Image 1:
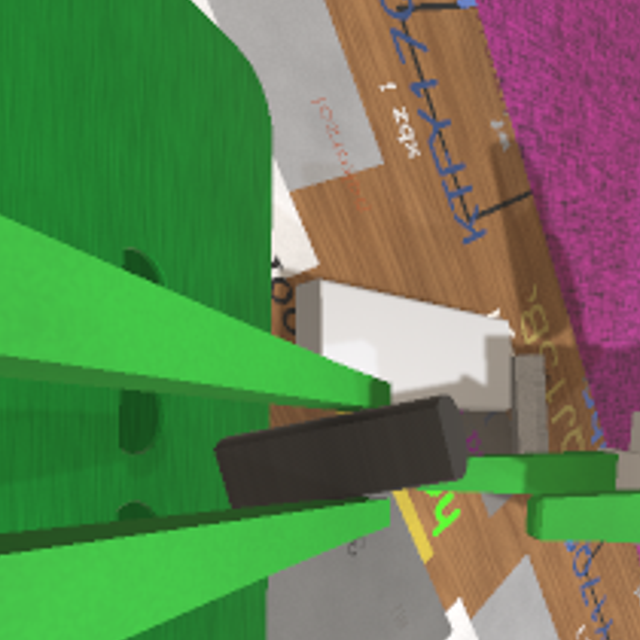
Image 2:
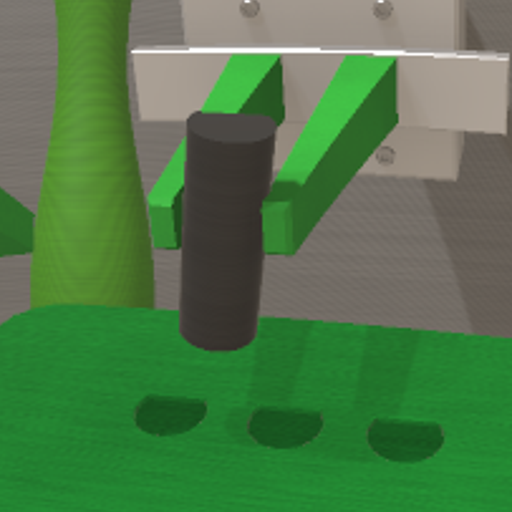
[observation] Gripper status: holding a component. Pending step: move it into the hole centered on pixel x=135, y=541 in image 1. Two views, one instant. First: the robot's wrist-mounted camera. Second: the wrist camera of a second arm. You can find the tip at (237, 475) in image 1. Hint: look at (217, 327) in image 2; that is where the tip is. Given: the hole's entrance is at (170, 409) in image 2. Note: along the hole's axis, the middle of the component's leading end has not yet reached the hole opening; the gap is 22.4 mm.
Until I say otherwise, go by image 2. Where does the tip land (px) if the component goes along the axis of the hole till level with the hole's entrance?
(230, 412)
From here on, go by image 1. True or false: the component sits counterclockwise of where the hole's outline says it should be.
True.
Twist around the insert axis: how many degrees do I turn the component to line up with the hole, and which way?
14°, clockwise
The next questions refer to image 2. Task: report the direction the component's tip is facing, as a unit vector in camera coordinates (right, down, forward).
[-0.05, 0.71, 0.70]
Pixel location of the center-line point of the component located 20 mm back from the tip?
(223, 241)
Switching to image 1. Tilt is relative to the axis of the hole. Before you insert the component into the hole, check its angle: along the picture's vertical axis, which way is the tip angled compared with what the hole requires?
Down
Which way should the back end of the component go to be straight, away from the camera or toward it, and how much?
Away from the camera, 4 degrees.
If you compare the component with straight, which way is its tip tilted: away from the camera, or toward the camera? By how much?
Away from the camera, 4 degrees
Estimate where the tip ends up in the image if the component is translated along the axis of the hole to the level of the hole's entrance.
(133, 475)
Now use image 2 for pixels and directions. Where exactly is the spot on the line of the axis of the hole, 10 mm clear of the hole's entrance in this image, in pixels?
(163, 373)
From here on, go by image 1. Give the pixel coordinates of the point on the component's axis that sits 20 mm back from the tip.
(331, 458)
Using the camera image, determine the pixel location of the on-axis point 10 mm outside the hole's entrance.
(181, 542)
